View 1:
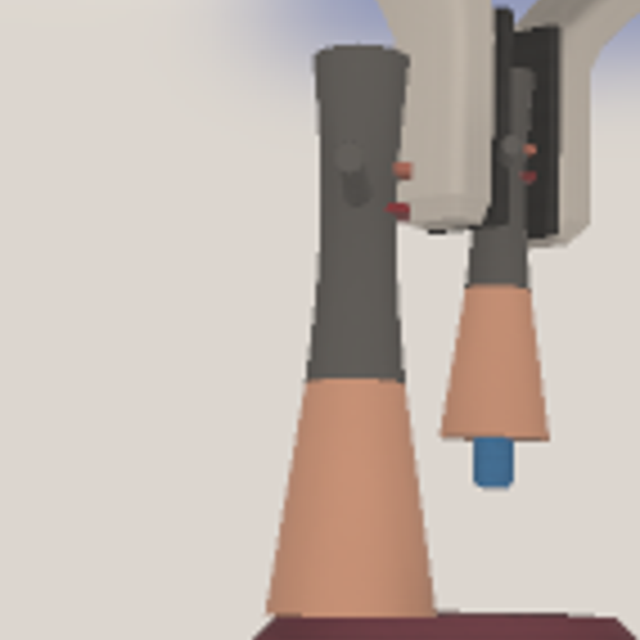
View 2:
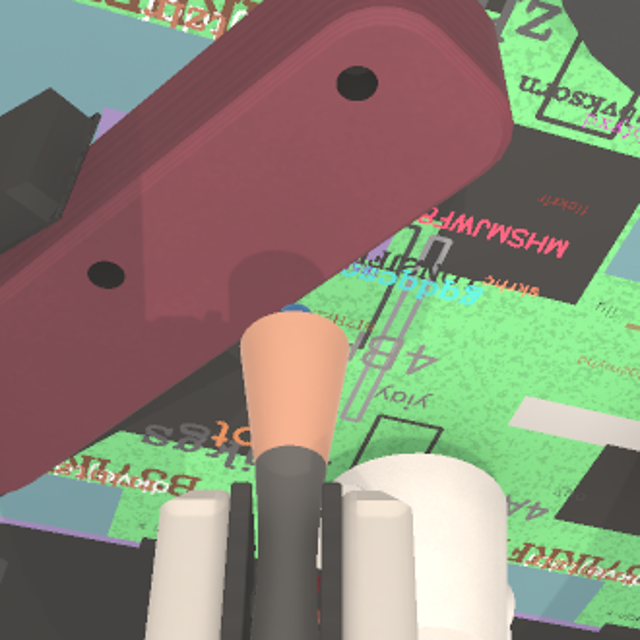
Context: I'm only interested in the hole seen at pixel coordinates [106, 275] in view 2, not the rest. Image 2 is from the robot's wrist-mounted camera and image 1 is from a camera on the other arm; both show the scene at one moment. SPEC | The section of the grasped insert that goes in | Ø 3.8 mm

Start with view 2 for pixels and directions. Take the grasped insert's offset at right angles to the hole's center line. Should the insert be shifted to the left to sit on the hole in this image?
Yes
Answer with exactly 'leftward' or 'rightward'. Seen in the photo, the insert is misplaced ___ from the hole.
rightward
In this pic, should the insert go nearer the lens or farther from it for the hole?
Farther
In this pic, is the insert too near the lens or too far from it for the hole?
Too near
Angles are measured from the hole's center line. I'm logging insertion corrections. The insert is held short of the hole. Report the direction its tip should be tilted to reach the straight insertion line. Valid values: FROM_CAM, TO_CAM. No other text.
FROM_CAM
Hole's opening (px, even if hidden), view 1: [374, 613]
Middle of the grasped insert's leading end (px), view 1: [493, 487]
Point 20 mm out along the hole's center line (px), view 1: [378, 369]
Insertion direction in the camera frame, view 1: [0.00, 0.97, -0.23]
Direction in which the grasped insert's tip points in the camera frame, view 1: [-0.03, 0.98, -0.19]
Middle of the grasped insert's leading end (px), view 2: [296, 314]
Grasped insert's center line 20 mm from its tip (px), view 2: [290, 480]
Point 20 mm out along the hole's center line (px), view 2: [81, 415]
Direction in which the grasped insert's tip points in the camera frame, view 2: [-0.01, -0.71, 0.71]
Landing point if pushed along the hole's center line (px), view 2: [297, 238]
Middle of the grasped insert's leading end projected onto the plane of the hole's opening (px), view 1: [493, 613]
